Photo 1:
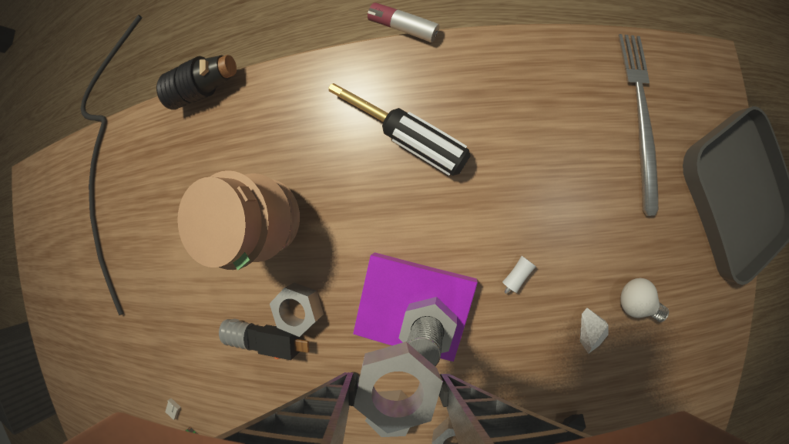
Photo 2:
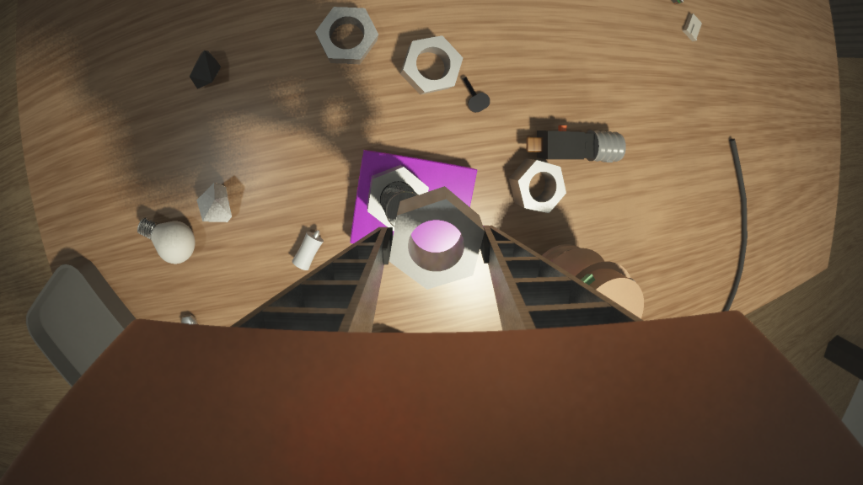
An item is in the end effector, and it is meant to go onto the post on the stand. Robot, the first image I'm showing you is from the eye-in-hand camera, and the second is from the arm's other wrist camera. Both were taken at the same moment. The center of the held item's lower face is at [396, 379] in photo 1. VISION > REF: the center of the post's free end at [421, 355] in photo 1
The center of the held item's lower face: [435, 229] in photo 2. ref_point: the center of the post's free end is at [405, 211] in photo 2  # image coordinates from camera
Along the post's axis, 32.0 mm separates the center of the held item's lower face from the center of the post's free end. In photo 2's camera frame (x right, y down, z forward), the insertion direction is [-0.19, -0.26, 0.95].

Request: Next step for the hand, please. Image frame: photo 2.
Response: Tilt the item's tail end 11° to the right and 8° toward the top of the picture, pivoting on its leading end. Move the item 8.1 mm to the left and 1.5 mm toward the top of the picture. Then guide it straight on.
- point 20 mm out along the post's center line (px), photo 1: [417, 372]
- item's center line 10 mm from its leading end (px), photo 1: [397, 388]
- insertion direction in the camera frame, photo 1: [0.16, -0.06, 0.99]
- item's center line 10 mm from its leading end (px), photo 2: [436, 239]
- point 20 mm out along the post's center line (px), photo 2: [411, 220]
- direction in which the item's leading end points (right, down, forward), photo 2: [0.00, -0.40, 0.92]
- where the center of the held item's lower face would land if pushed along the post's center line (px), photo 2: [422, 213]
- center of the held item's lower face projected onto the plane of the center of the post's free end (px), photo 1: [406, 351]
